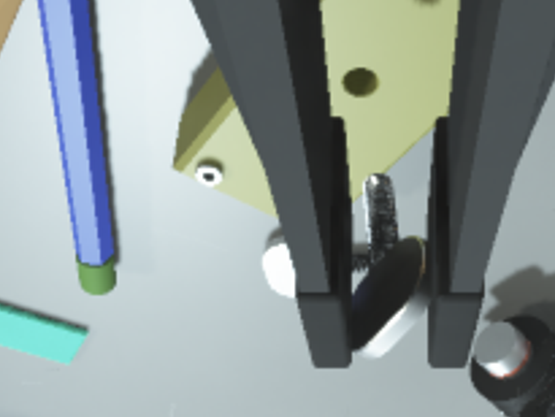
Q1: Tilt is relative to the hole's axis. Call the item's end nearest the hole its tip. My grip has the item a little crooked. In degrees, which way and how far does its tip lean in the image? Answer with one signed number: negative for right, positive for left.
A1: 4.0°
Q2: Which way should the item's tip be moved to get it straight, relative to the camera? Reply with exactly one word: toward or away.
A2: toward
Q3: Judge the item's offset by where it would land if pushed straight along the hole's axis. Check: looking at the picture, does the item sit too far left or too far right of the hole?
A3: Too far right
